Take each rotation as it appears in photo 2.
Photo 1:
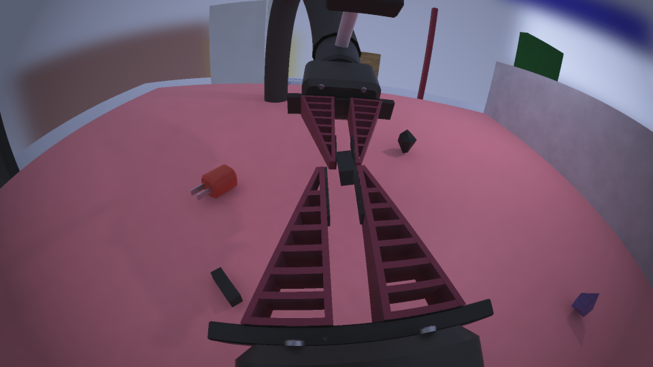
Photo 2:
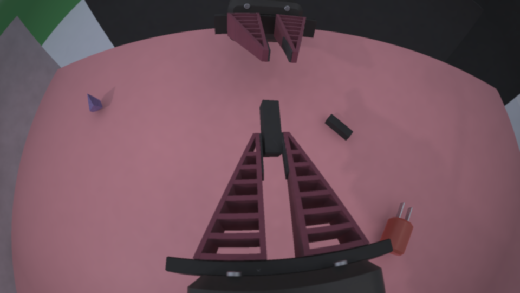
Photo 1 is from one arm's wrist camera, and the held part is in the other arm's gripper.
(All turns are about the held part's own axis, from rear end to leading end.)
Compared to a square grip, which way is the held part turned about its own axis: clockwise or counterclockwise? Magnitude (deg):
10 deg clockwise
